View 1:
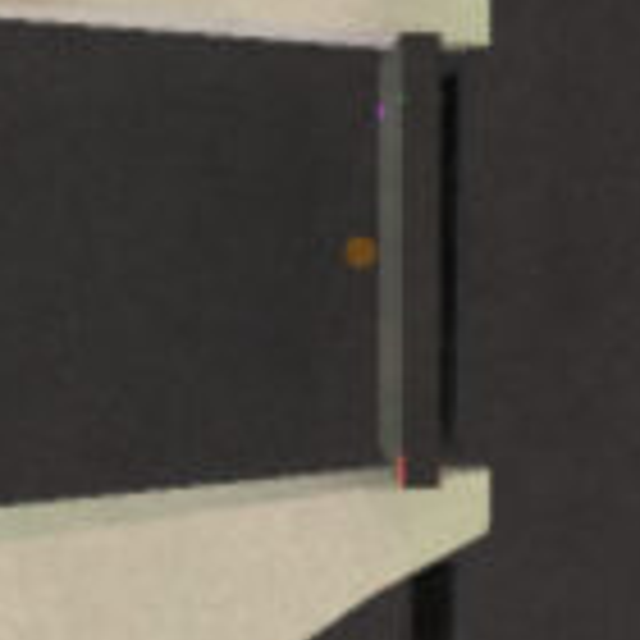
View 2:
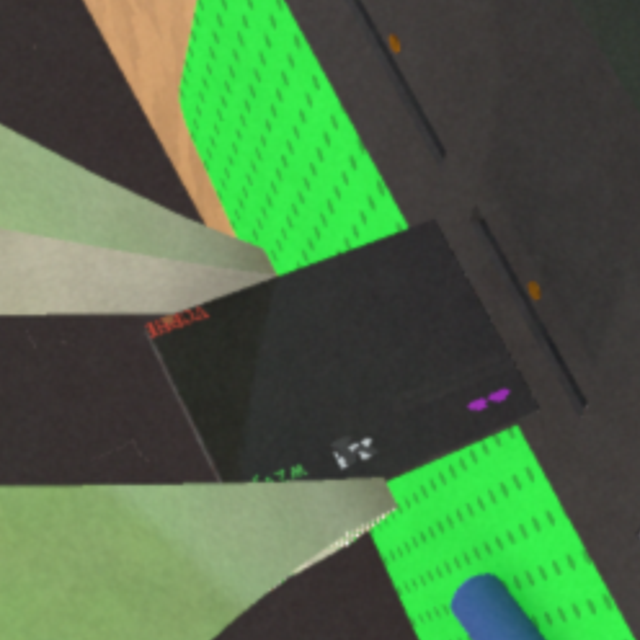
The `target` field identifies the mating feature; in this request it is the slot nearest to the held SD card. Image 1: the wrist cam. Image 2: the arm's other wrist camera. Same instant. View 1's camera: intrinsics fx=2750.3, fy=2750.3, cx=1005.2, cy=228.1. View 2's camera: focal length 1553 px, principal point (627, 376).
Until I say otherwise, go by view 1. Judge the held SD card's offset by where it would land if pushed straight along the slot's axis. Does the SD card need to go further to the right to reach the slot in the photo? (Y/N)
Y
